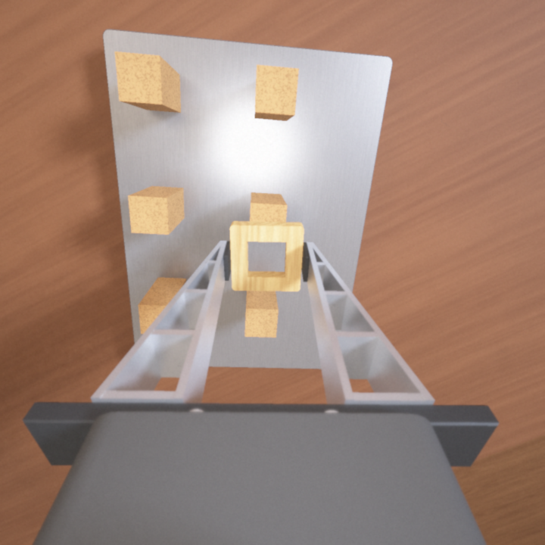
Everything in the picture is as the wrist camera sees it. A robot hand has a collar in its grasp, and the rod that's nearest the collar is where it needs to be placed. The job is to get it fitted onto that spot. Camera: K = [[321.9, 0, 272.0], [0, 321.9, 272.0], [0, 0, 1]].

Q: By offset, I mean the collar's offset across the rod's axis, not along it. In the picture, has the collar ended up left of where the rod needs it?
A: Yes
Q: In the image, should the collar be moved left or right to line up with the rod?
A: Right
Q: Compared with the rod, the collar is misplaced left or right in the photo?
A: Left
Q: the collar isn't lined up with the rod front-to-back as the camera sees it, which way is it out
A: back, away from the camera
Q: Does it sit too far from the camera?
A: Yes.
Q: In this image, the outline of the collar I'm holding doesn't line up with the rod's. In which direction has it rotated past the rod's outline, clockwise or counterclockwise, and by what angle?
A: Counterclockwise, 3°.
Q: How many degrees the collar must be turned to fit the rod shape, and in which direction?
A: 3° clockwise
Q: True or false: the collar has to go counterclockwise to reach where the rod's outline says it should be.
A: False.
